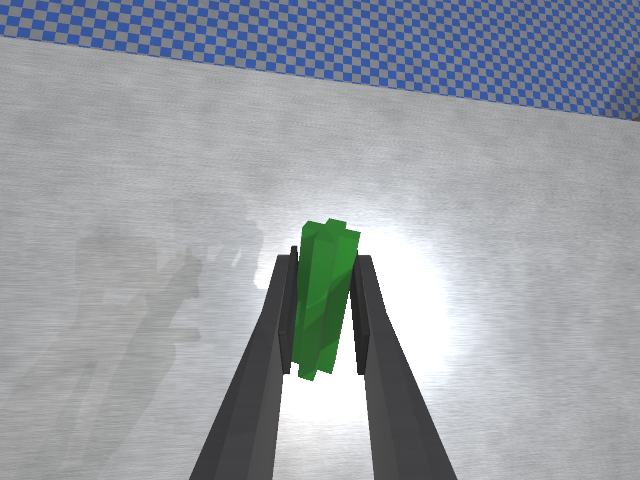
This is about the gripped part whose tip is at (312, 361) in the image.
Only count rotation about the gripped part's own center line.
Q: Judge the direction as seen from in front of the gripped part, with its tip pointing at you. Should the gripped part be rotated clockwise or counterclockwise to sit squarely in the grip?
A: clockwise
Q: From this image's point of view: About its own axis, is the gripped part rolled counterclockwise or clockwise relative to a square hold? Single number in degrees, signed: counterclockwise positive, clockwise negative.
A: -15
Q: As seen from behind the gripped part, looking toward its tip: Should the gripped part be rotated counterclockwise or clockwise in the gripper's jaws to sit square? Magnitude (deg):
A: counterclockwise, 15°
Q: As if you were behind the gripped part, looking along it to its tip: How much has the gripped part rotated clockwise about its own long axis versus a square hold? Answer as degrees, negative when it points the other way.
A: +15
